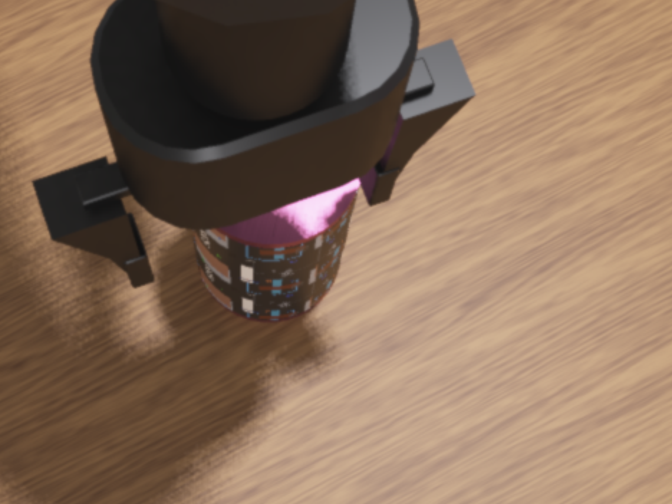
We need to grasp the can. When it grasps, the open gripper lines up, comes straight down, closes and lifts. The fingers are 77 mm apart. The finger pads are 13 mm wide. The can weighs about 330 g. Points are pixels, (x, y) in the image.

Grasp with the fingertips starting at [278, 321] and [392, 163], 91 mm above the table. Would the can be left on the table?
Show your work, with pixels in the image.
Way in: clear.
The fingers overlap it by 31 mm from their tips.
They meet a corner or a slope.
That's too steep for friction to hold.
Answer: Yes
